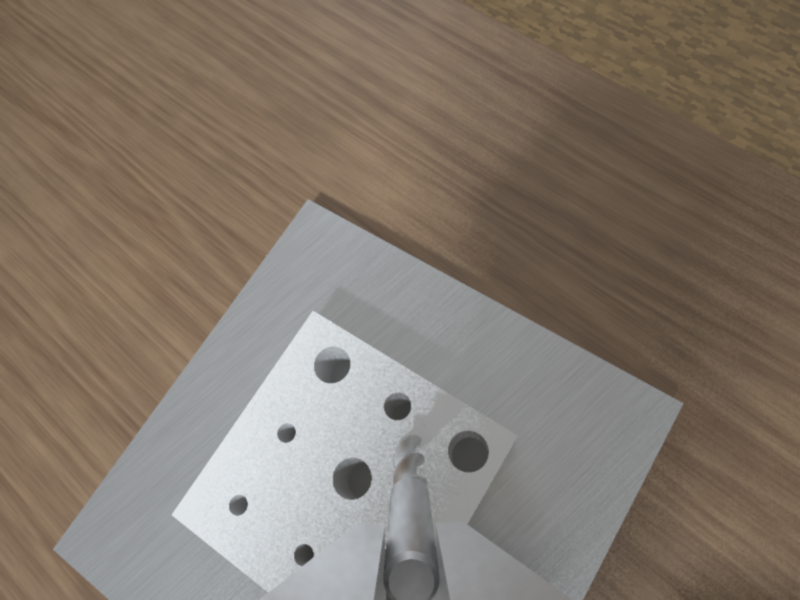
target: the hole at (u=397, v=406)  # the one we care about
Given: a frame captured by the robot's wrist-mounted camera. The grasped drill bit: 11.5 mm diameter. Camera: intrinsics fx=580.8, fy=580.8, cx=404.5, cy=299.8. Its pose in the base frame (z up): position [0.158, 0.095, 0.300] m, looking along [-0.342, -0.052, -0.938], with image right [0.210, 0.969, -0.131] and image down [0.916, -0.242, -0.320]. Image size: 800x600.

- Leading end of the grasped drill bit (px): x=408, y=444
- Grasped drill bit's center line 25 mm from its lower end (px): x=409, y=459
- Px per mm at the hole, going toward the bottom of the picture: 2.4
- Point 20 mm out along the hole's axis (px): x=390, y=398
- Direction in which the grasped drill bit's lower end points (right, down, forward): [0.00, 0.02, 1.00]
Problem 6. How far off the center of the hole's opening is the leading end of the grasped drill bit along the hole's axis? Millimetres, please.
Hard to tell from nearly end-on: probably 0 to 13 mm. A side view would help.
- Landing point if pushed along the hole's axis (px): x=409, y=444
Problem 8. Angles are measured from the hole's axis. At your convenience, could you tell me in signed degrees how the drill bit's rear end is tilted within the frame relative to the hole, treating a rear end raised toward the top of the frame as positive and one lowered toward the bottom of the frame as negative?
-18°
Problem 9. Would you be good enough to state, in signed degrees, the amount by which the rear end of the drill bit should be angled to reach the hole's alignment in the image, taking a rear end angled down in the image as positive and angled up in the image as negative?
-18°
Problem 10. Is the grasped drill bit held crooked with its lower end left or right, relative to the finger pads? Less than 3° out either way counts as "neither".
neither
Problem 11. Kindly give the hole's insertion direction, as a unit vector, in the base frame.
[0.00, 0.00, -1.00]
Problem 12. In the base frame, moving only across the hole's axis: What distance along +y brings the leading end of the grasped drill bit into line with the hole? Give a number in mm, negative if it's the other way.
-2
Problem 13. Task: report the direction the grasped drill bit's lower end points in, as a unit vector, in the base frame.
[-0.33, -0.05, -0.94]
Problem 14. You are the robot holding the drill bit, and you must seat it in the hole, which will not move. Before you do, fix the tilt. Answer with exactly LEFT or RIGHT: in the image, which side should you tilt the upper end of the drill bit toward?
LEFT
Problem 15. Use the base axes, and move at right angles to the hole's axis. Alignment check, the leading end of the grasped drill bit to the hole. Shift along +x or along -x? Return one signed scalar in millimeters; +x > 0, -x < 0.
-17
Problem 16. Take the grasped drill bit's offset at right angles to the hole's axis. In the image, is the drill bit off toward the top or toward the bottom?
Bottom
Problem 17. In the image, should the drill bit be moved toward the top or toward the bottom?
Top
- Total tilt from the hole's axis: 19°
